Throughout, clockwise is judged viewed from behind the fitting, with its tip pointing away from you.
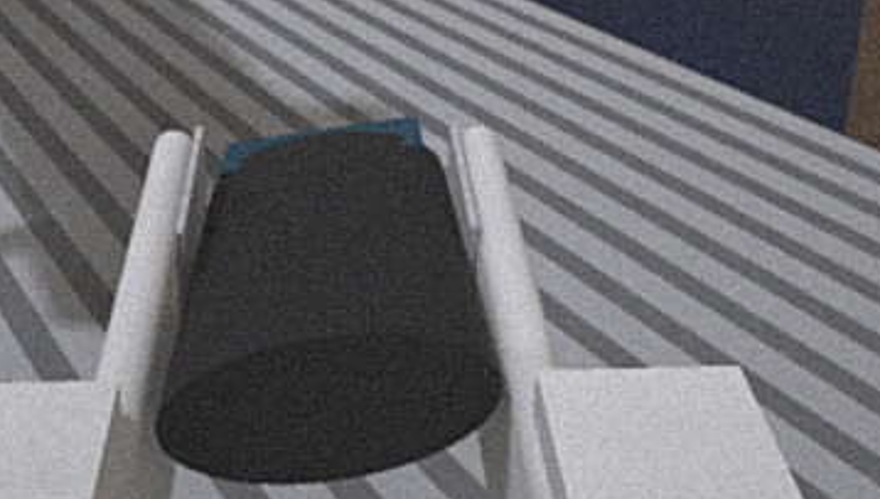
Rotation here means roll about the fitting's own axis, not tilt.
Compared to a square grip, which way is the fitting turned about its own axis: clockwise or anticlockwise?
Anticlockwise
